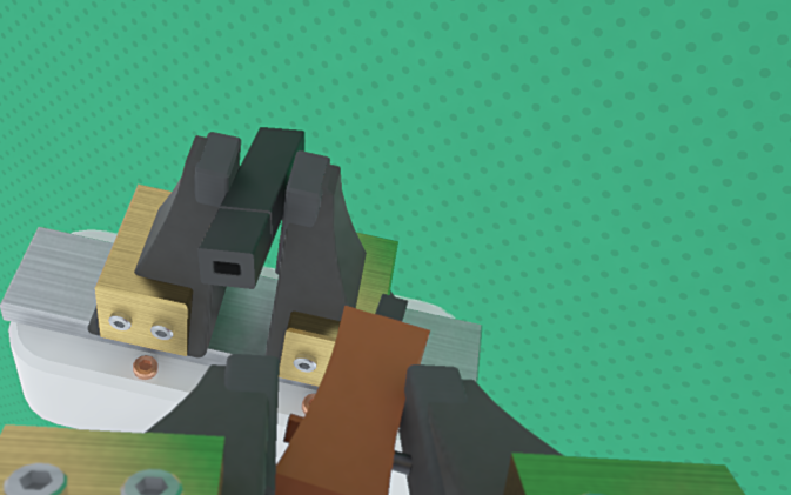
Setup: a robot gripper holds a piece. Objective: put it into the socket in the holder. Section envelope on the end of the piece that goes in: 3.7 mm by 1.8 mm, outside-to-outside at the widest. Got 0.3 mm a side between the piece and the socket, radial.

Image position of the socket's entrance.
[226, 268]
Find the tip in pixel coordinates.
[394, 302]
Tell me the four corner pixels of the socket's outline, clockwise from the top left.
[212, 261], [239, 264], [240, 276], [213, 273]
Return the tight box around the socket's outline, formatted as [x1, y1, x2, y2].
[212, 261, 240, 276]
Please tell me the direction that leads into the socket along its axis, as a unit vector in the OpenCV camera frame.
[0.21, -0.60, 0.78]
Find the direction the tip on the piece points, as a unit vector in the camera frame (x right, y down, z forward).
[0.25, -0.42, 0.87]
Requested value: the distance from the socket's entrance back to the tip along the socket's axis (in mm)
8.5 mm
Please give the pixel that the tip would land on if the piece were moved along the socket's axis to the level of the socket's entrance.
[401, 265]
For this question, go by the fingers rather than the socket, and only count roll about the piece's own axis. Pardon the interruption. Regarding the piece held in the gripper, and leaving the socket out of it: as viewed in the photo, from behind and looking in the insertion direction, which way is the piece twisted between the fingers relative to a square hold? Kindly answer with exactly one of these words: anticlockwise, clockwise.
clockwise
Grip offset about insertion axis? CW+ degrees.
+7°
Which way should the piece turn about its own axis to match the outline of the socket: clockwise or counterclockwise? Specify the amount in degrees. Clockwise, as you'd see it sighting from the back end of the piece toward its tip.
Counterclockwise, 9 deg
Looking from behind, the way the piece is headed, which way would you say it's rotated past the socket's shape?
Clockwise.
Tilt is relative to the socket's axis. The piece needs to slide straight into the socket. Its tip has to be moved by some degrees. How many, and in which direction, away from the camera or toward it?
10 degrees, toward the camera.
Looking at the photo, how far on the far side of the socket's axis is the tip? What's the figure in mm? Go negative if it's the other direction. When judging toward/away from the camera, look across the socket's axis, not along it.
-10.6
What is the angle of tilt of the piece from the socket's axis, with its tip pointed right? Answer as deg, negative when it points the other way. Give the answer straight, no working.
5
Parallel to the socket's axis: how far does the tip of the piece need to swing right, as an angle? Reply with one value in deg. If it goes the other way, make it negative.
-5
